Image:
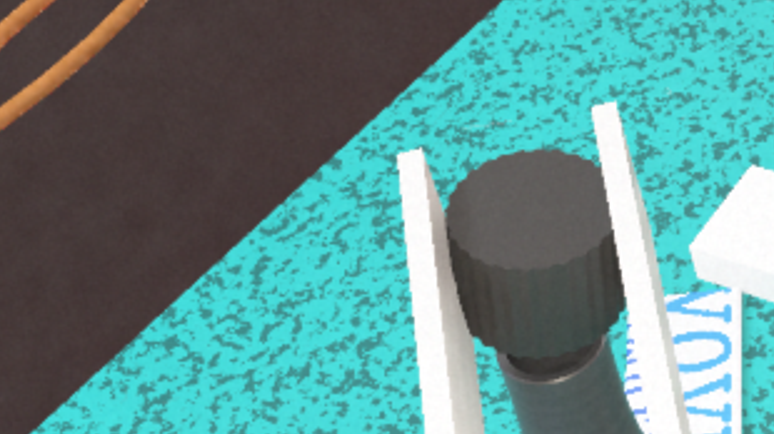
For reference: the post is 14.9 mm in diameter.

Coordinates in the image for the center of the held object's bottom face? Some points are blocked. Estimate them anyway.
(542, 295)
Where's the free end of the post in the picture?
(550, 340)
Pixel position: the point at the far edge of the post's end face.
(538, 302)
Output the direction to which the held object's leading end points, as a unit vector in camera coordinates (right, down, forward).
[0.02, 0.78, 0.62]
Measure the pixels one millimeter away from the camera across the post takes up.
5.4
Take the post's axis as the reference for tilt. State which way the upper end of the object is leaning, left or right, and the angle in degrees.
Right, 8.0 degrees
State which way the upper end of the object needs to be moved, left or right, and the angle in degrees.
Left, 8.0 degrees
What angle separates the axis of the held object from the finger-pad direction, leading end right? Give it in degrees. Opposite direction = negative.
-8.0
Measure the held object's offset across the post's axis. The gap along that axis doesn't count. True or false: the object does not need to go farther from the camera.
False
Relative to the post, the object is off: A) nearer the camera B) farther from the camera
A
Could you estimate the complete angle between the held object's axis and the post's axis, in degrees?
8.0
